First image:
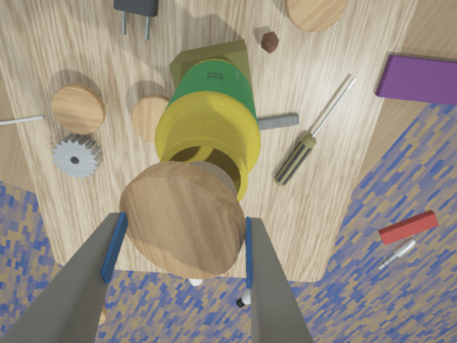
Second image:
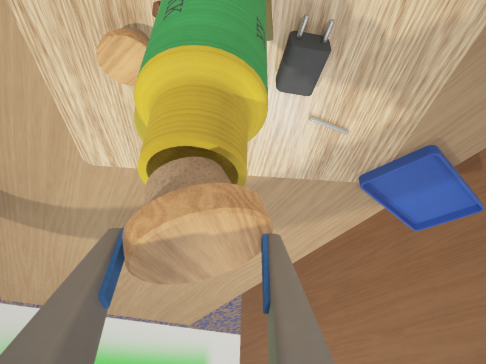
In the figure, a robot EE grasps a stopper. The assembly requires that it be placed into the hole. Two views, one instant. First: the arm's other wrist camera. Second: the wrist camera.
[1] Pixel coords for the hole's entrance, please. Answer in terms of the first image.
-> (202, 181)

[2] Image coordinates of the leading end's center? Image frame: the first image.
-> (205, 190)

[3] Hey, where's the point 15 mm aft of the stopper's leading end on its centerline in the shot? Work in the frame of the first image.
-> (189, 212)

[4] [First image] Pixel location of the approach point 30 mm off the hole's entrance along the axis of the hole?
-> (194, 229)

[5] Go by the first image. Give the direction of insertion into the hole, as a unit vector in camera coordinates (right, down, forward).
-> [0.01, -0.50, 0.86]

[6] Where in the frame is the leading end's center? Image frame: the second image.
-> (186, 183)

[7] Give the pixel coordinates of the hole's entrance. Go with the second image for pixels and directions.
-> (192, 176)

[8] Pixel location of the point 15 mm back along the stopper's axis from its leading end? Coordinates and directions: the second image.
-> (195, 220)

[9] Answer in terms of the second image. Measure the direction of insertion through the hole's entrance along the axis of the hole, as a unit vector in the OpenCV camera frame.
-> [0.02, -0.82, 0.57]

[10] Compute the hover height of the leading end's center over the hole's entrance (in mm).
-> 4.3

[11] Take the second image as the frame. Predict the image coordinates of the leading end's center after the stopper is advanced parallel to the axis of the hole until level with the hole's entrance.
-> (187, 173)

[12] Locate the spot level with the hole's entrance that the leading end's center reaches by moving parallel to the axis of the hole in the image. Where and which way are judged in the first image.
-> (206, 184)

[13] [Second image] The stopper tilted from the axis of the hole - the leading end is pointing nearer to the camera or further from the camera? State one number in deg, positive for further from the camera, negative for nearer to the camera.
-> 4

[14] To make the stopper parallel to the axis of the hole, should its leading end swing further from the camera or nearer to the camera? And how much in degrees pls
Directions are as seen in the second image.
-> 4 degrees nearer

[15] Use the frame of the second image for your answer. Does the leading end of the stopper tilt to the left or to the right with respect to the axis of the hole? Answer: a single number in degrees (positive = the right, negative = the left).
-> -18

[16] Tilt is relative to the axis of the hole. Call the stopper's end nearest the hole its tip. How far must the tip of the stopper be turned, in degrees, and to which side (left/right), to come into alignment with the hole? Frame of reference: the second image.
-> 18 degrees, right

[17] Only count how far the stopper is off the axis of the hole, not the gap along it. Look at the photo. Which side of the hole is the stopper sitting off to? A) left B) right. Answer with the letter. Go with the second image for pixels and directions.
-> A

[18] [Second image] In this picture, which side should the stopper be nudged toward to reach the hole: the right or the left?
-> It should be nudged toward the right.

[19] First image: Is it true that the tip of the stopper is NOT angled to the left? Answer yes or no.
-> yes

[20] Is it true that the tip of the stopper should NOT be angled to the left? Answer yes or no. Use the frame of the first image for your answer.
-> no
